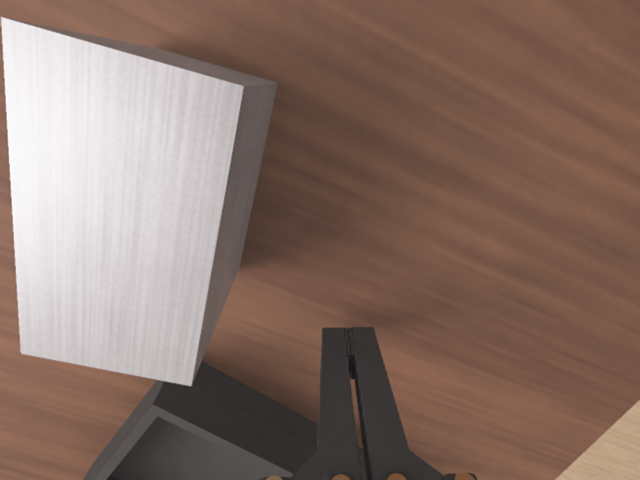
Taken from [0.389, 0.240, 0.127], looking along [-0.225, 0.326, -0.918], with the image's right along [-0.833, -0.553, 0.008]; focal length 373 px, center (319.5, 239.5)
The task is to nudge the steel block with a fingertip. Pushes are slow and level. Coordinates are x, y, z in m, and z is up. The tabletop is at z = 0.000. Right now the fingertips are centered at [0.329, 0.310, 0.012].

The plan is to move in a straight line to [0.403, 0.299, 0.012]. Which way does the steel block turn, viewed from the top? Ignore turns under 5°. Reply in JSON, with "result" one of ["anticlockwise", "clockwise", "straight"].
{"result": "clockwise"}

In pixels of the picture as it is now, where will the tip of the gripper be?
[182, 216]

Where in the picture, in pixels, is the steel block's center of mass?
[170, 196]
